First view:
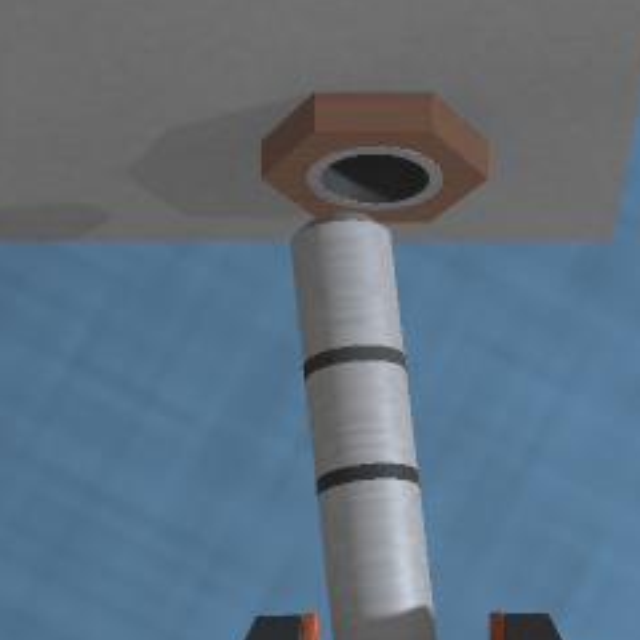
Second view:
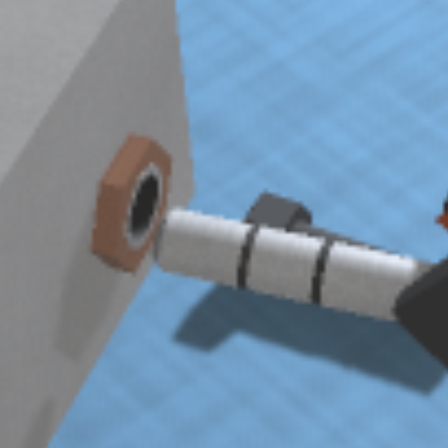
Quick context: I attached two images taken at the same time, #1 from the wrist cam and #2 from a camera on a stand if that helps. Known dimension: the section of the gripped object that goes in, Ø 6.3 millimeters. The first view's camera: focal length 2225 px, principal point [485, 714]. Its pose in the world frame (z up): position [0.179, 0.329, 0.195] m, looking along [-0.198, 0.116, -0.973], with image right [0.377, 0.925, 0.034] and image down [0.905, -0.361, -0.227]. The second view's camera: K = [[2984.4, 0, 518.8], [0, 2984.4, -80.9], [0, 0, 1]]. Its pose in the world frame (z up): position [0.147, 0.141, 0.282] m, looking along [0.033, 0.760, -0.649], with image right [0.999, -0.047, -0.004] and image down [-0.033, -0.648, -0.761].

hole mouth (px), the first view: [375, 178]
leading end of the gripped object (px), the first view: [338, 225]
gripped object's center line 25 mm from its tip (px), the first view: [381, 611]
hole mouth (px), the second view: [143, 206]
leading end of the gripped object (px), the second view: [159, 237]
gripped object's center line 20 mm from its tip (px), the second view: [353, 279]
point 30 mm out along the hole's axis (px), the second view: [425, 276]
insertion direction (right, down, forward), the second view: [-0.95, -0.20, 0.24]
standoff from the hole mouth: 0.003 m
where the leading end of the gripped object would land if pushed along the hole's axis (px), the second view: [135, 231]
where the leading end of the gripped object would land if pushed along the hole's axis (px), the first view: [338, 188]
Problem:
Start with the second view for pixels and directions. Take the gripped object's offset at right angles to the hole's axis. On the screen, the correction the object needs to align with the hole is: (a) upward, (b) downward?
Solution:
(a) upward
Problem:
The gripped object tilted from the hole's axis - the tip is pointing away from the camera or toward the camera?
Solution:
toward
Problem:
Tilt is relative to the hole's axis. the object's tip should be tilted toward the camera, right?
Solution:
no
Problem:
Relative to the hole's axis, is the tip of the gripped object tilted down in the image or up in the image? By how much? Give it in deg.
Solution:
down, 2°
